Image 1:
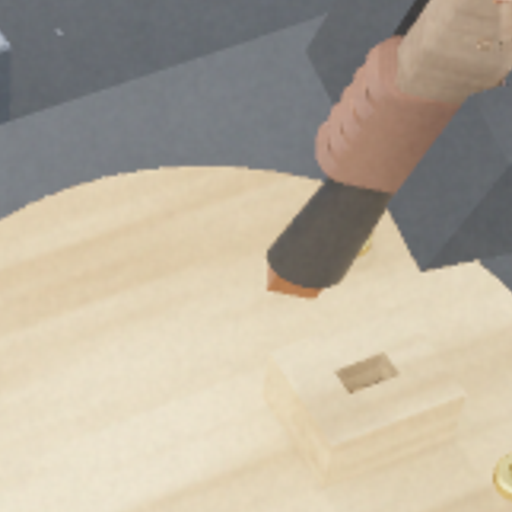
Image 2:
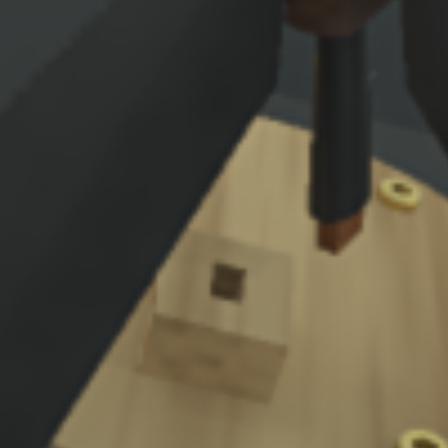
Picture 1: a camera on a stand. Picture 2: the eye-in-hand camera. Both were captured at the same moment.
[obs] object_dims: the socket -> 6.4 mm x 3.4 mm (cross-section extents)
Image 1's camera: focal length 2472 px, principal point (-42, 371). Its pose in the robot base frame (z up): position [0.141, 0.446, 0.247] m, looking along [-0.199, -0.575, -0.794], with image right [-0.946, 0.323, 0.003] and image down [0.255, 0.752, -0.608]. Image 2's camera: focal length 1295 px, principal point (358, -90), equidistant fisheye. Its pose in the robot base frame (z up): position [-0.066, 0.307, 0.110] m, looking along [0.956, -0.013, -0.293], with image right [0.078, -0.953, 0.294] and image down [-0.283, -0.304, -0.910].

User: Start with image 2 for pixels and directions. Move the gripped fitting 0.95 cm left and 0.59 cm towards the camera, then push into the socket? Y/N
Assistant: No. Tilt the gripped fitting's tail end 15.0° right and 7.9° away from the camera, pivoting on its lower end. Roll it 29.9° counterclockwise, as seen from its tail end. Then make that move, and guide it straight in.
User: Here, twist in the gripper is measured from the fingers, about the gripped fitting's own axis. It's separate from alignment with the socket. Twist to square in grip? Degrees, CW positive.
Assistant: -29.9°
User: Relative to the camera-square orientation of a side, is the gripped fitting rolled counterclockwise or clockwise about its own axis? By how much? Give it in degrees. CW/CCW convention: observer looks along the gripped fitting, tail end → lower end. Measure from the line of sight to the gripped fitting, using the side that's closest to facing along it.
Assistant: Can't tell exactly from this view: probably between 52.0° clockwise and 17.0° clockwise. A closer look or another angle would help.
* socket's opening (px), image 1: (367, 372)
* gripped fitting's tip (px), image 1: (290, 285)
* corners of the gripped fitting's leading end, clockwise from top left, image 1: (266, 269), (315, 279), (314, 300), (265, 290)
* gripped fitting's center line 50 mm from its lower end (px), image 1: (468, 38)
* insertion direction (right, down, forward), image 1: [0.00, 0.61, 0.79]
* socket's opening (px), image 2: (227, 282)
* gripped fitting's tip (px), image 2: (339, 238)
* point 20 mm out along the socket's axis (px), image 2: (280, 119)
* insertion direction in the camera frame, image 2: [-0.29, 0.91, 0.29]
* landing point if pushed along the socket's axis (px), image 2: (323, 282)
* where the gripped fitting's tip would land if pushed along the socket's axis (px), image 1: (284, 318)
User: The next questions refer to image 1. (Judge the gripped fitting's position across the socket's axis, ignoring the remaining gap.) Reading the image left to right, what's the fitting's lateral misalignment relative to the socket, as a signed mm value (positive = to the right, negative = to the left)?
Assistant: -9.9 mm
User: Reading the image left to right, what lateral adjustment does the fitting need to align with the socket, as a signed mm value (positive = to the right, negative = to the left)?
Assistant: +9.9 mm
